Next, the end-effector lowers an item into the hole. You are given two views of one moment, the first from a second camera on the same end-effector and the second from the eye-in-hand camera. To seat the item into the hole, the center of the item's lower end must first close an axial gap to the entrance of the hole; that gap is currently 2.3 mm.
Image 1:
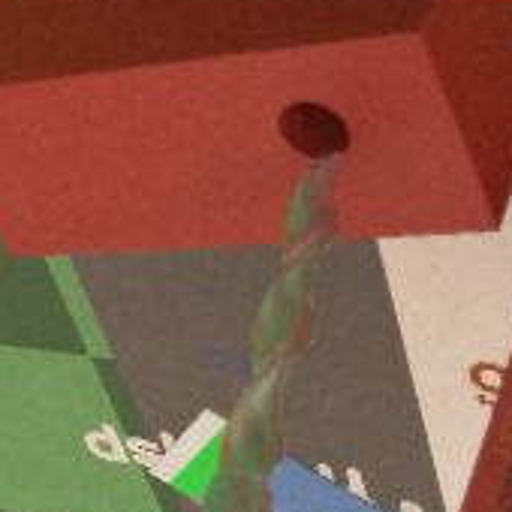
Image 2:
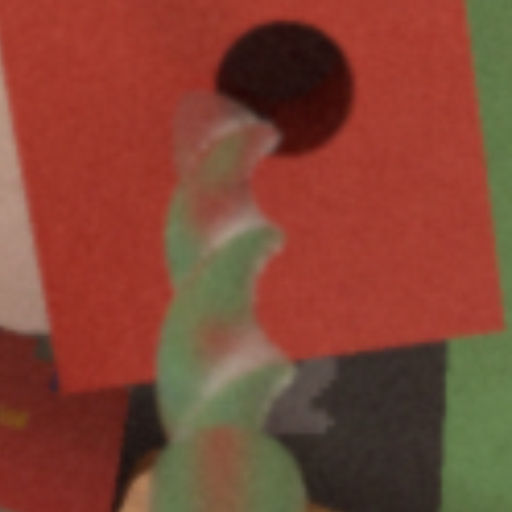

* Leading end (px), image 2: (225, 122)
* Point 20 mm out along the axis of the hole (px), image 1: (246, 267)
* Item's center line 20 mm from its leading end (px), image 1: (290, 310)
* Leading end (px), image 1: (327, 170)
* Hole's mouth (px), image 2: (284, 89)
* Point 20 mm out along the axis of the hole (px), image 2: (294, 162)
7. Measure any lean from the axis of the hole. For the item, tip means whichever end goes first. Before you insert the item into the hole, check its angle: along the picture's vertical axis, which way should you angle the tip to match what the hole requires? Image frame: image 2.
Down
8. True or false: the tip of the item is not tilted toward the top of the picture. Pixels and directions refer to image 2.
False
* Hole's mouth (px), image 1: (314, 131)
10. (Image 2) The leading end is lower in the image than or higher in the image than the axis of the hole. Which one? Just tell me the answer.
Lower
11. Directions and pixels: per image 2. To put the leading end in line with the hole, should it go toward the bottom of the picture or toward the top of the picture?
Up
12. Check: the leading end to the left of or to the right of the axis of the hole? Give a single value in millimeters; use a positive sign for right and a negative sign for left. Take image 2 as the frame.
-3
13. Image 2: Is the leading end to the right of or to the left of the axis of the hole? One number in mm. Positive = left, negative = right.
3
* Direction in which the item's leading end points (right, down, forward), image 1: [0.22, -0.67, 0.71]
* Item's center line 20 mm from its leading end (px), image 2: (225, 265)
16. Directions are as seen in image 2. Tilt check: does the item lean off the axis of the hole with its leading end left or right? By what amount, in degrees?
0°
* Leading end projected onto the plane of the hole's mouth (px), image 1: (334, 155)
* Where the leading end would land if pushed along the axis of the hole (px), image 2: (225, 115)
